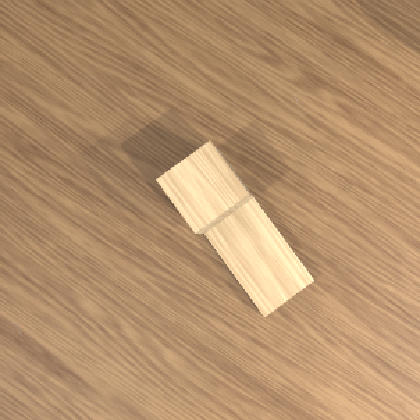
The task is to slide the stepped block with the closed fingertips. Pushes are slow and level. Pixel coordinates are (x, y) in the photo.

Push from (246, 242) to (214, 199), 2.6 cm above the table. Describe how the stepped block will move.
It slides along with almost no turn.
